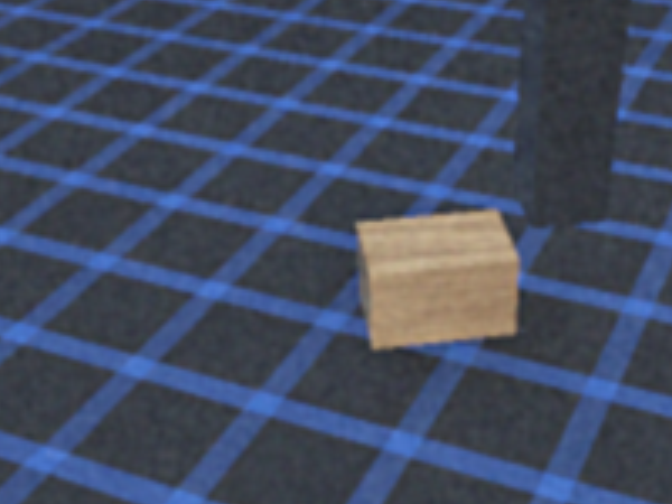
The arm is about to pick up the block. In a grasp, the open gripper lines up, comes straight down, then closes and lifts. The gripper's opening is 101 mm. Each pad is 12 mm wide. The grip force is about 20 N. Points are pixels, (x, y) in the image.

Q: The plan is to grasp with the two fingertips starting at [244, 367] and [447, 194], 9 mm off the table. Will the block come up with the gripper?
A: No.
